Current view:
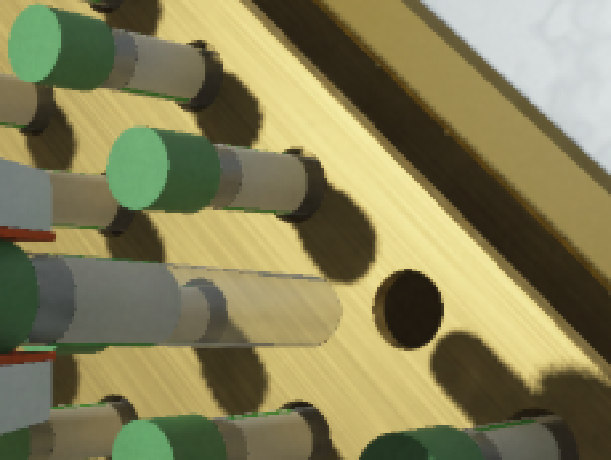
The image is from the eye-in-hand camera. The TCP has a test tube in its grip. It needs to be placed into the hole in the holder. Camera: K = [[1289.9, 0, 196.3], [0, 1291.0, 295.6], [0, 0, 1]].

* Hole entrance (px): (407, 309)
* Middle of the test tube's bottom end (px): (314, 311)
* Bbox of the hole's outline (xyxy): [372, 269, 443, 350]
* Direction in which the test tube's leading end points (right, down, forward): [0.64, 0.04, 0.77]
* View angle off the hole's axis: 31°
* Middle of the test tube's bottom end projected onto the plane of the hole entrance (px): (413, 310)
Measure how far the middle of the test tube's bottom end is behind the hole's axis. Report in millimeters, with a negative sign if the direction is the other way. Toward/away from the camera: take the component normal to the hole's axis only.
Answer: -1
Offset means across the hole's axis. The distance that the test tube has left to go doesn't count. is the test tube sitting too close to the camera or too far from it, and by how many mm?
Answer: too close to the camera, 1 mm
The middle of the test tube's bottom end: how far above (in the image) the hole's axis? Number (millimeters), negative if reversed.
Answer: 0
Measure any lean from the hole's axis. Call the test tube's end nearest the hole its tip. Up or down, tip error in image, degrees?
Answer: Down 2°
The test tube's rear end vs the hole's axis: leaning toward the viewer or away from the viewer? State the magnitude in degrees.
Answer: 0°
